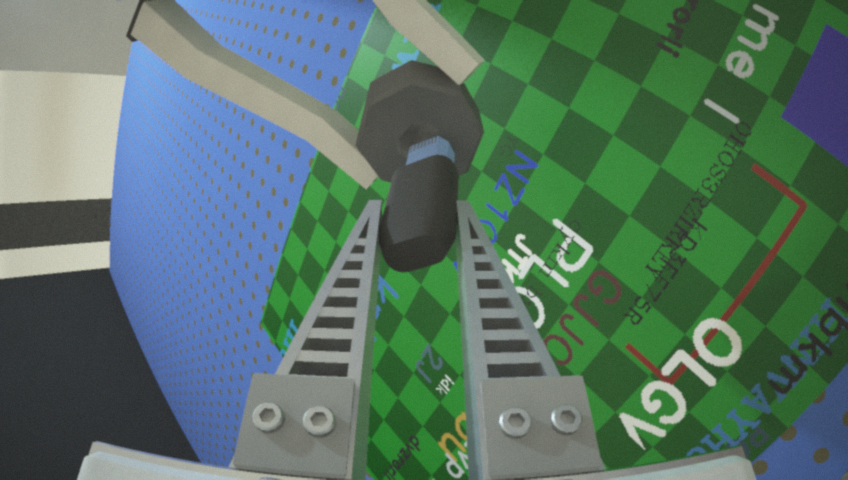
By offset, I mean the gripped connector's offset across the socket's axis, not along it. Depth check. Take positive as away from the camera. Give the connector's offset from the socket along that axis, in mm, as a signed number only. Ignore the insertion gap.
+3
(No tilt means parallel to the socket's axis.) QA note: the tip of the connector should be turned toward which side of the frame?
Left
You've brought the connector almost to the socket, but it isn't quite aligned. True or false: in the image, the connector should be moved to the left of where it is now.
True
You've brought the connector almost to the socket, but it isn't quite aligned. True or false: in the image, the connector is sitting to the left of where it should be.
False
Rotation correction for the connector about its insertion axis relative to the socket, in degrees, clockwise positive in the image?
-26
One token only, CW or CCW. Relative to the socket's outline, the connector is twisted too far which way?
CW
